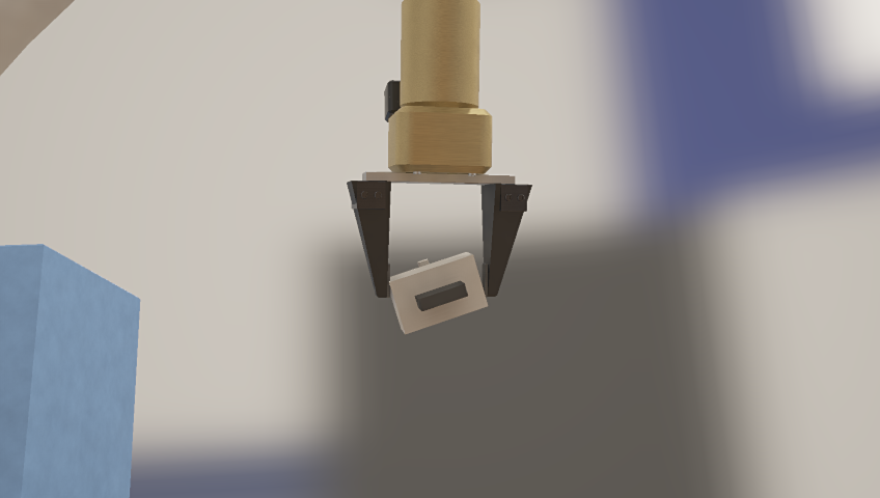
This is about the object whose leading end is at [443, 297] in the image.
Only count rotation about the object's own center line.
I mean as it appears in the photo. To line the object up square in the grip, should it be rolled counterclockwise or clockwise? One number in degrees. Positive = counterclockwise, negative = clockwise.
-18
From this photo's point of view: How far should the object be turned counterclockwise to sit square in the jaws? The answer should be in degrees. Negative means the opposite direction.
-18
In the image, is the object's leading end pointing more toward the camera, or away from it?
toward
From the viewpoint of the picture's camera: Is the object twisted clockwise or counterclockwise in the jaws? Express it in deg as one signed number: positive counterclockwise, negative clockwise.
18
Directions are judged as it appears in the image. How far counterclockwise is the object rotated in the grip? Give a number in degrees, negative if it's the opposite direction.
18
